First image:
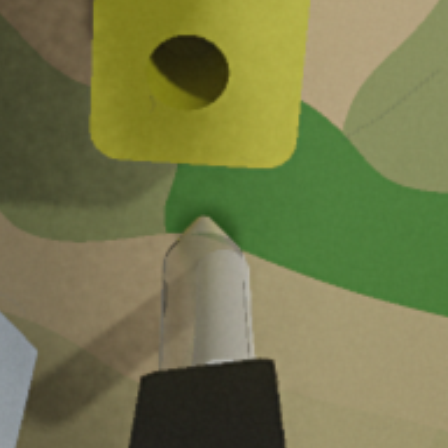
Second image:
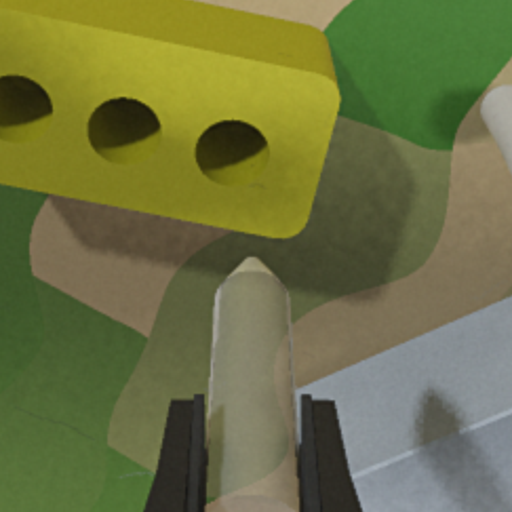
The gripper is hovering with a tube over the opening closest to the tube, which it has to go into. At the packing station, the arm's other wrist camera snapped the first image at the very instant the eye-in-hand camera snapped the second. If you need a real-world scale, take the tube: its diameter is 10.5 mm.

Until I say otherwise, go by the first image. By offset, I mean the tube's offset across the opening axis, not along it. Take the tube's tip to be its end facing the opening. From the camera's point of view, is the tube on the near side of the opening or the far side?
The far side.
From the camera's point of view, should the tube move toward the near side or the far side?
Toward the near side.
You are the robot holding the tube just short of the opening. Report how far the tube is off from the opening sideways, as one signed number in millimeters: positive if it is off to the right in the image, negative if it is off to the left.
+3 mm
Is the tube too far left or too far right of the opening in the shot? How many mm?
Right, 3 mm
